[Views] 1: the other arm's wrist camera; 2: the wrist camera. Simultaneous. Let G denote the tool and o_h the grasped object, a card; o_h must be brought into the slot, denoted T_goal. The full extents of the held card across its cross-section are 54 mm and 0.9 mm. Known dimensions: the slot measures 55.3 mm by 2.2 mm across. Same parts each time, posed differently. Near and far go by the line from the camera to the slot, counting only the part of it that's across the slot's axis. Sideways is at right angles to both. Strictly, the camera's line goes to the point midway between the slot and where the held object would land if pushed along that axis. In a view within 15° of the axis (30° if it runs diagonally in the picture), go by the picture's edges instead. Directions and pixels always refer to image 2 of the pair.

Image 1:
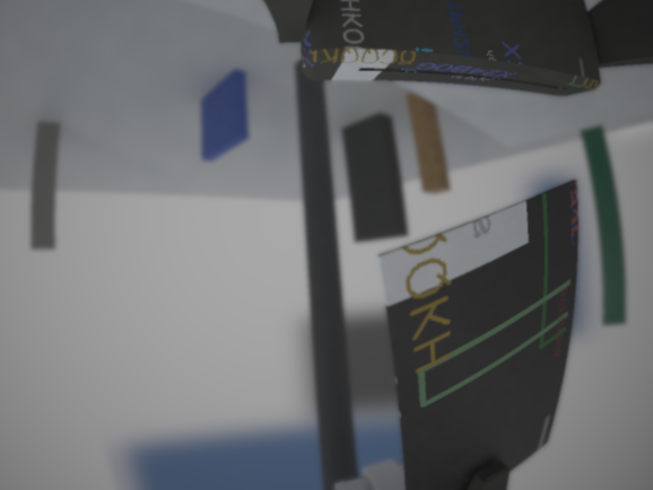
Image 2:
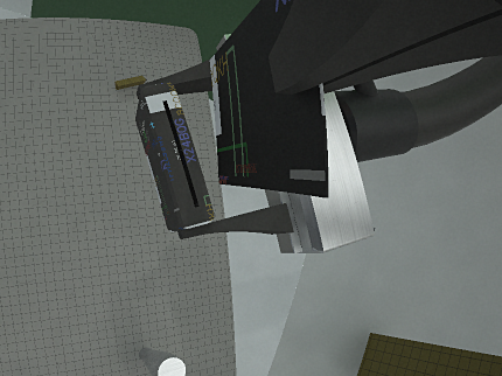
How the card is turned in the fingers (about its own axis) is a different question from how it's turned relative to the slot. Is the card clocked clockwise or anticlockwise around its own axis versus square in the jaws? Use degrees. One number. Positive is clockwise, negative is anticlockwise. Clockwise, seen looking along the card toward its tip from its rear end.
0
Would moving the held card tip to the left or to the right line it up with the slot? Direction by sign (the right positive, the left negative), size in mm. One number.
-10.1
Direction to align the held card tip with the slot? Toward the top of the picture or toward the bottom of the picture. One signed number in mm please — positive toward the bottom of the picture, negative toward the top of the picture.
7.4
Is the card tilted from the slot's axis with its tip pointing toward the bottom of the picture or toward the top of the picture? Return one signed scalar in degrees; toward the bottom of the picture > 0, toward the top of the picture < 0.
-11
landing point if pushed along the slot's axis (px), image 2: (200, 138)
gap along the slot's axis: 27.3 mm

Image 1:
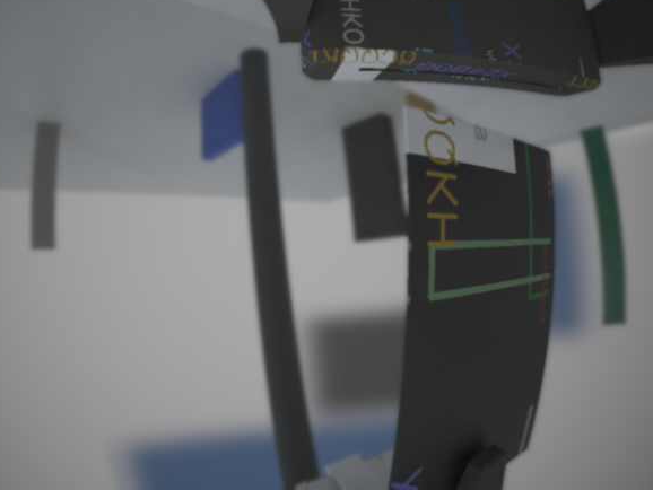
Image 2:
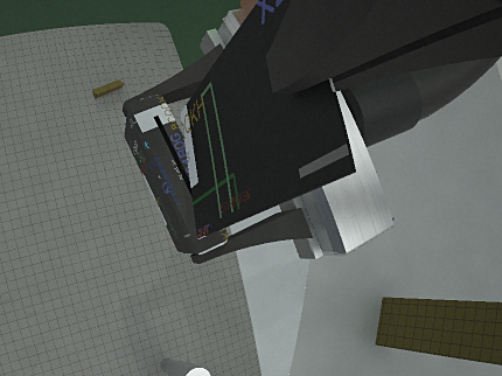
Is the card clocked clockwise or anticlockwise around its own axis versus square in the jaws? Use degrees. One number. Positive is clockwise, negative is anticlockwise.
0
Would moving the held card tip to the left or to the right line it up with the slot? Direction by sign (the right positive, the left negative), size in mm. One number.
-0.6
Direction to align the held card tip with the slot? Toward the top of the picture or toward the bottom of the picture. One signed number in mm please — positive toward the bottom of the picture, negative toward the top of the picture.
-3.2
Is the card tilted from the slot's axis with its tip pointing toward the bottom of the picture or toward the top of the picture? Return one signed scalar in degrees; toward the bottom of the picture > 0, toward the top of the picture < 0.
8
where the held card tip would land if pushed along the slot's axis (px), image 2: (184, 178)
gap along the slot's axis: 12.0 mm

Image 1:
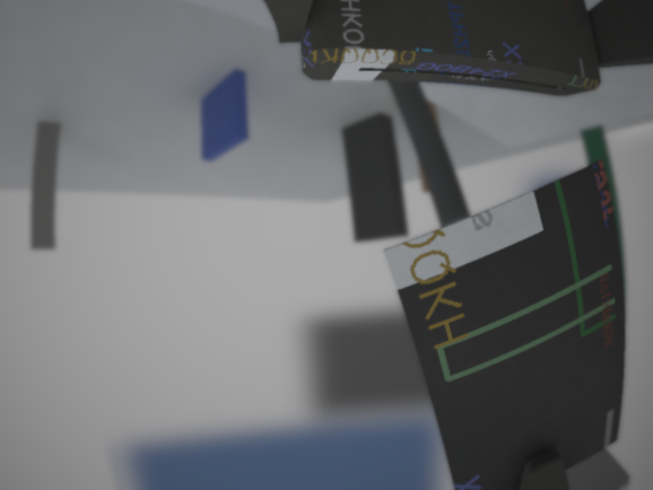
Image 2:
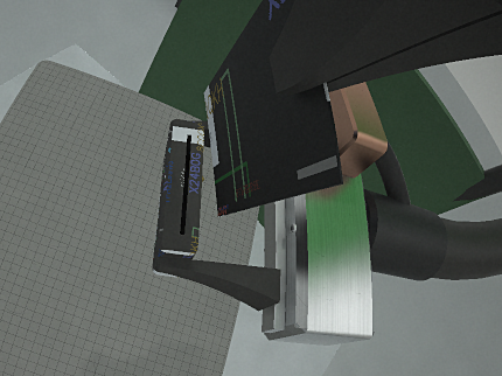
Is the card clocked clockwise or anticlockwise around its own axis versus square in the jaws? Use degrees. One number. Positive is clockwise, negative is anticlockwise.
0
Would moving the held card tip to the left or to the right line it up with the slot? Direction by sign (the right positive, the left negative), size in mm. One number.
-6.8
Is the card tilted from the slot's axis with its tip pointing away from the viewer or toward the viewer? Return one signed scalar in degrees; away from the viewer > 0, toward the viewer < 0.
17
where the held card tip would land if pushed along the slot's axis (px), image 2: (200, 182)
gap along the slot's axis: 26.6 mm

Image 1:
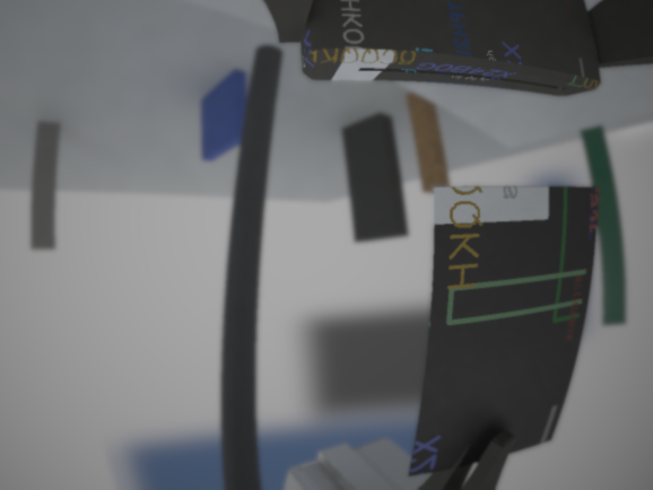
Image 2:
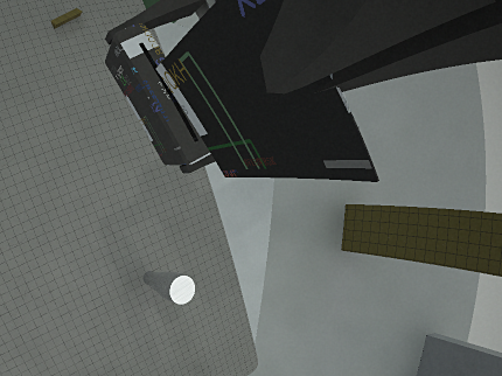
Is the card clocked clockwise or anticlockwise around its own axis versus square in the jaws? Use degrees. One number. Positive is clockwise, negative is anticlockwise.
-30
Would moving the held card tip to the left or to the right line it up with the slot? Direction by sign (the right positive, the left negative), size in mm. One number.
-3.2
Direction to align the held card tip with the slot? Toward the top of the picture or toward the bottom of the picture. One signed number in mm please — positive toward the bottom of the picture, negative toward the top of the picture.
-18.5
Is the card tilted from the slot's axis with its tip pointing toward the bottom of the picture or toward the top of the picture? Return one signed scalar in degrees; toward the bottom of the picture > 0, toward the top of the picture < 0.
1
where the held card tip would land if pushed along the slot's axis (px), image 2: (175, 128)
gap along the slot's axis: 24.4 mm

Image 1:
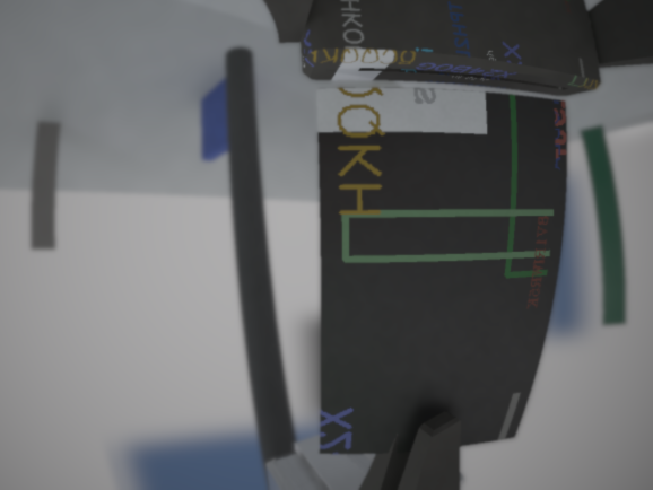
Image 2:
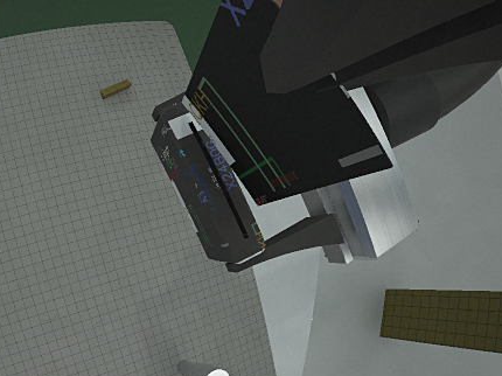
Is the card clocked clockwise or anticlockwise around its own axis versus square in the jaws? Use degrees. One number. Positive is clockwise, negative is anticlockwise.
-31
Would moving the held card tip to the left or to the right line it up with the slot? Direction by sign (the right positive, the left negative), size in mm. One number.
0.2
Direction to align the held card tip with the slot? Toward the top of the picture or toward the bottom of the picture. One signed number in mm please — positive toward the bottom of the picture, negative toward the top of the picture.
10.7
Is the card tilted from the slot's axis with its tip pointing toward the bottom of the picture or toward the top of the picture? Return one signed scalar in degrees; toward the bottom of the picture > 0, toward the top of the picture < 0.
0
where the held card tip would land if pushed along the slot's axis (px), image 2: (218, 155)
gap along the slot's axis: 4.5 mm

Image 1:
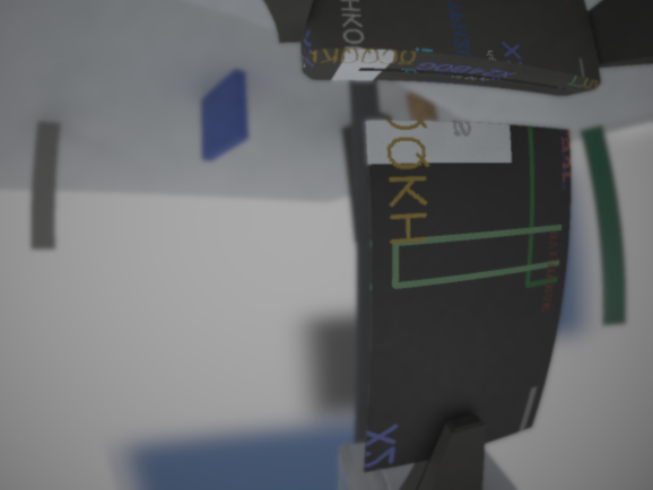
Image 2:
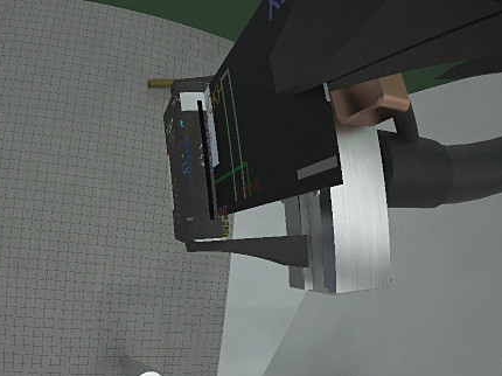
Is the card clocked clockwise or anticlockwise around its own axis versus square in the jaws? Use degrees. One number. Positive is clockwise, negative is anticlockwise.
0
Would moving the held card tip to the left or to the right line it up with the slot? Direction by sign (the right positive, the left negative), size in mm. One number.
0.0
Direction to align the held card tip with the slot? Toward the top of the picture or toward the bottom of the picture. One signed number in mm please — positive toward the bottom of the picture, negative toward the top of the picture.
0.0
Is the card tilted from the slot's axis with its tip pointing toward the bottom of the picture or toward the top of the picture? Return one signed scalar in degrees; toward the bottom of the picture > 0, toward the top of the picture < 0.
0
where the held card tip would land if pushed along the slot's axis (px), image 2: (206, 158)
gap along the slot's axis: 10.2 mm
